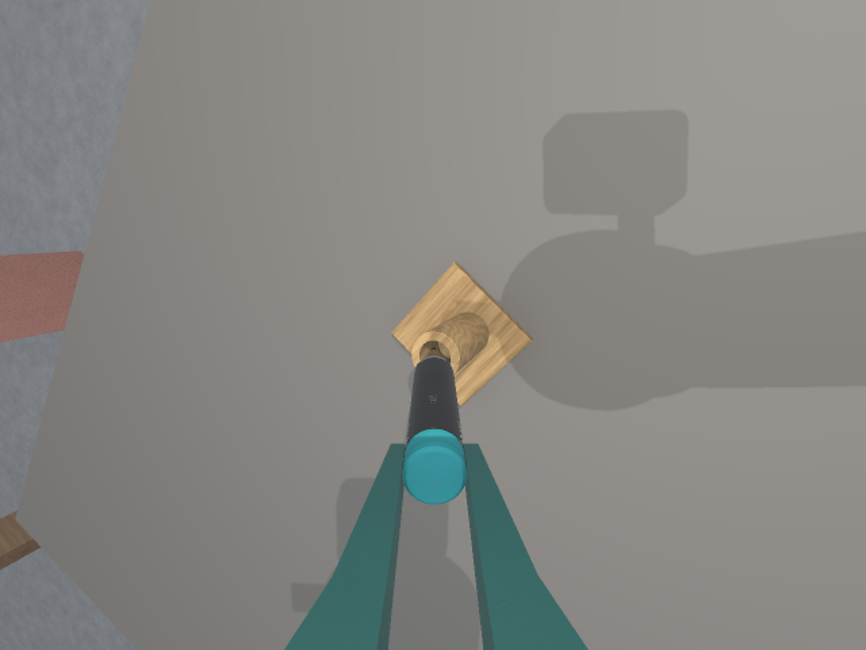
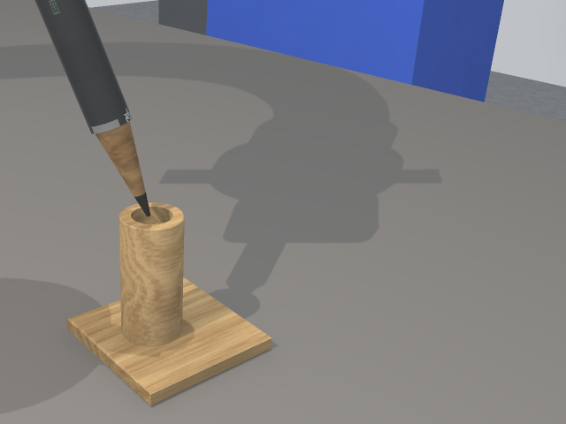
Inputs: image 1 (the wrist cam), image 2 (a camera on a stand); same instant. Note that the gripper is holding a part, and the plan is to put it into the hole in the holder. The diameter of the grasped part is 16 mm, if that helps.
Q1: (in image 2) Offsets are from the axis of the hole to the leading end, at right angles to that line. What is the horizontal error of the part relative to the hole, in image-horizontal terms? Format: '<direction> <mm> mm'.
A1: left 1.3 mm
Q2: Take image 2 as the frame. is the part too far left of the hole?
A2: yes
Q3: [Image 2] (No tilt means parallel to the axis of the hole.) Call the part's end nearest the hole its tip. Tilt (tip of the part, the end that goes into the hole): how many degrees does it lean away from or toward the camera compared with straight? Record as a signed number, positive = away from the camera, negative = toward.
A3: -6°
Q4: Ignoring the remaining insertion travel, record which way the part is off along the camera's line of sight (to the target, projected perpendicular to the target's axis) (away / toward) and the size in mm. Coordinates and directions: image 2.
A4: Toward, 4.3 mm
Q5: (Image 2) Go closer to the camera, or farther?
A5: Farther.
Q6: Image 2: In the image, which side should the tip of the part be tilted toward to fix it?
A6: Left
